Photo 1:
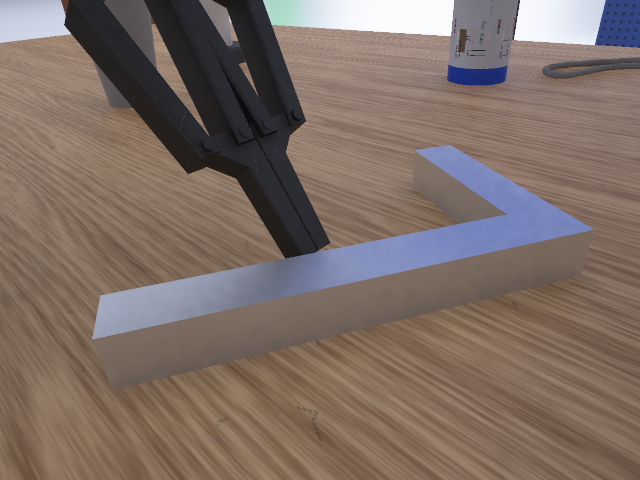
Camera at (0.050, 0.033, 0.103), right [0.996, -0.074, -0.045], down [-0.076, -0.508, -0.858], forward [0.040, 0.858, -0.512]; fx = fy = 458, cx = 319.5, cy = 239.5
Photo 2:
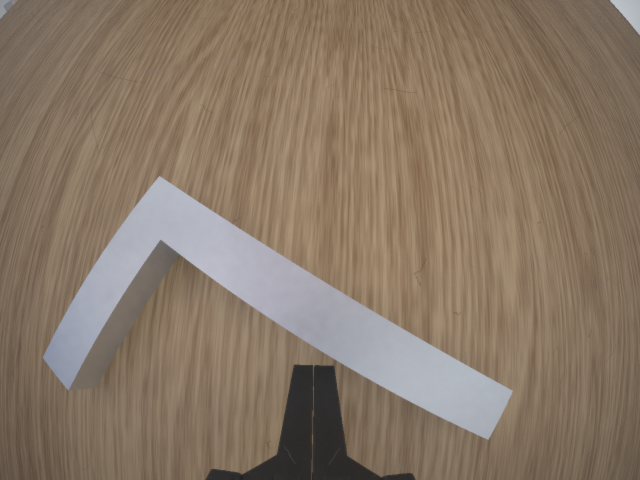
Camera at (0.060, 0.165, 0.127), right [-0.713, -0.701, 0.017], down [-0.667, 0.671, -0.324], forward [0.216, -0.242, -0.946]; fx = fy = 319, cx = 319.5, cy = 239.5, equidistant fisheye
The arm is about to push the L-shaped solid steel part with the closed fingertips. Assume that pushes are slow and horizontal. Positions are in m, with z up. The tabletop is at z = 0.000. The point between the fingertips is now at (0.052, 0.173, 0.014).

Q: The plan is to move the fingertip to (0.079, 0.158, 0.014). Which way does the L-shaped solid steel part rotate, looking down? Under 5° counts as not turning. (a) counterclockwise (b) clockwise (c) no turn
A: a

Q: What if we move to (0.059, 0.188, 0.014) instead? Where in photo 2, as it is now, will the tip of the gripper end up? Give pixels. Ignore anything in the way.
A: (270, 392)

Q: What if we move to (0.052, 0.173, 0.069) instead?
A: (313, 406)

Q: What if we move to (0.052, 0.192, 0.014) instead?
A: (276, 411)

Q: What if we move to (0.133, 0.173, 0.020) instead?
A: (168, 218)
